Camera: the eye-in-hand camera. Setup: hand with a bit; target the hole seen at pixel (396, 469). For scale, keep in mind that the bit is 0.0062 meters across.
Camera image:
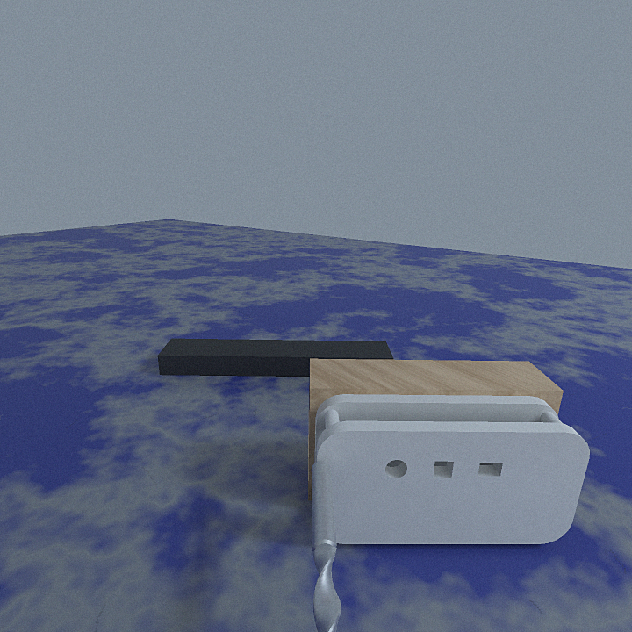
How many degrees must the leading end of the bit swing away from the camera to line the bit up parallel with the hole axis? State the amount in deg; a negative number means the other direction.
0

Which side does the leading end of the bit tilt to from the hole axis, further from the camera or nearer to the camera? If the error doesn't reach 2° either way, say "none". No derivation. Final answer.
none

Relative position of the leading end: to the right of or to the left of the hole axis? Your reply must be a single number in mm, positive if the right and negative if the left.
-24.1

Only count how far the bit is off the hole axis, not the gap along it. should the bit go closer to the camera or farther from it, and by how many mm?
farther from the camera, 6.2 mm
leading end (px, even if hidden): (320, 467)
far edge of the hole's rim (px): (397, 478)
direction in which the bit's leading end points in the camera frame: [-0.02, -0.32, 0.95]
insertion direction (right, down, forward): [-0.02, -0.32, 0.95]
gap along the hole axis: 1.3 mm
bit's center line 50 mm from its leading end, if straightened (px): (327, 620)
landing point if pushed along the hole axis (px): (320, 465)
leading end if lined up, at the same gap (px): (397, 471)
